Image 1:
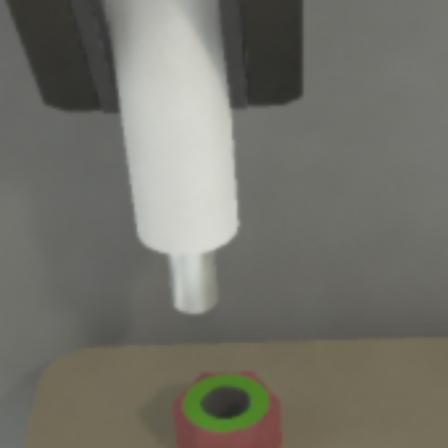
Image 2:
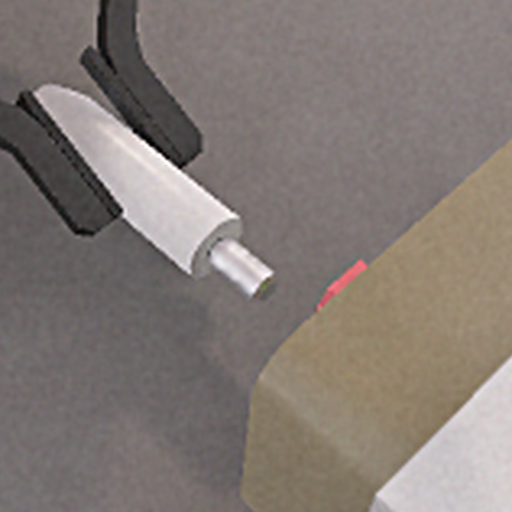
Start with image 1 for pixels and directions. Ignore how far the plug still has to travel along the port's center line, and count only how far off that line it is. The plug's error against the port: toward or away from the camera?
Away
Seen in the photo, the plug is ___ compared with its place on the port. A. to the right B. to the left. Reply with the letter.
B
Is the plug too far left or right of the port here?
left
